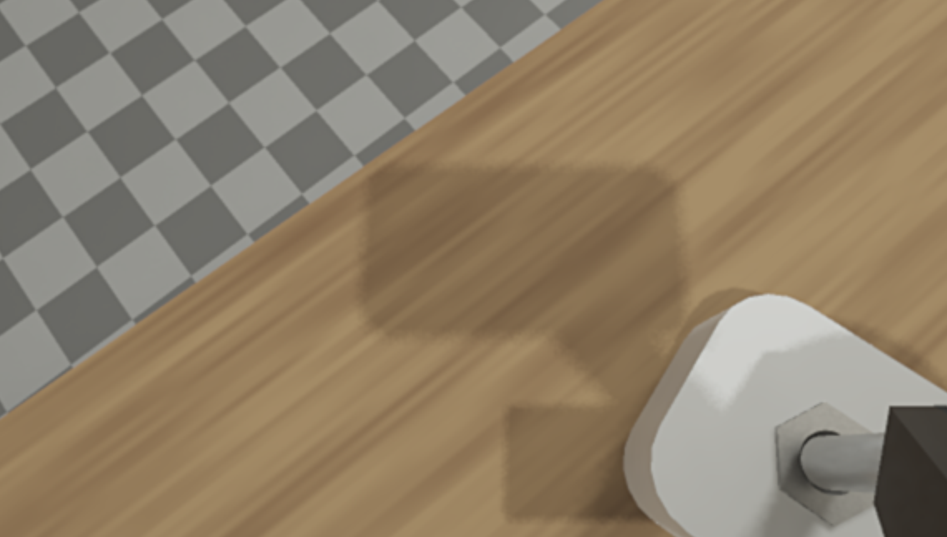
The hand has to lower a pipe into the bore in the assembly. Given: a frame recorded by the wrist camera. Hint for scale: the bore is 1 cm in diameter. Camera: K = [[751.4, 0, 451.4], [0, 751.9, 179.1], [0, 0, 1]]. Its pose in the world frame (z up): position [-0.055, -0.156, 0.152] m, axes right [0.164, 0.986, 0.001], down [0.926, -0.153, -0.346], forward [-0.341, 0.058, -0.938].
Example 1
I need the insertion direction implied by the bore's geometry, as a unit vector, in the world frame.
[0.00, 0.00, -1.00]
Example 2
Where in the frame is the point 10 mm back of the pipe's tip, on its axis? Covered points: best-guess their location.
(858, 463)
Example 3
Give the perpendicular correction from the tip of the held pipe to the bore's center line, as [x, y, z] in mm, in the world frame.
[0.3, 1.7, 0.0]
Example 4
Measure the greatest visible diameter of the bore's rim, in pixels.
70 px
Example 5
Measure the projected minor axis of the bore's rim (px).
58 px
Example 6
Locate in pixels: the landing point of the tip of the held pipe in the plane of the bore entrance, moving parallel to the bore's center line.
(819, 462)
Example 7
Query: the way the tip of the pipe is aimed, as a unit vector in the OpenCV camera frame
[0.00, 0.35, 0.94]
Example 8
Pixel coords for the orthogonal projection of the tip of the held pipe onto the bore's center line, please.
(837, 462)
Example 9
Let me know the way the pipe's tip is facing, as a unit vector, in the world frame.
[0.00, 0.00, -1.00]
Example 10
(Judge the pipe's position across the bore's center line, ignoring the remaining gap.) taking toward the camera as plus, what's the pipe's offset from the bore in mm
+1.7 mm
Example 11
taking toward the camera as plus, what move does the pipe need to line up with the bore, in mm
-1.7 mm
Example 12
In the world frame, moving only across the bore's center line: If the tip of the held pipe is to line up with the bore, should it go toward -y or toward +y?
+y
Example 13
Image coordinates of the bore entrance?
(830, 462)
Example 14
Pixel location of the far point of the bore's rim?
(861, 463)
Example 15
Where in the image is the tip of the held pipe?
(826, 462)
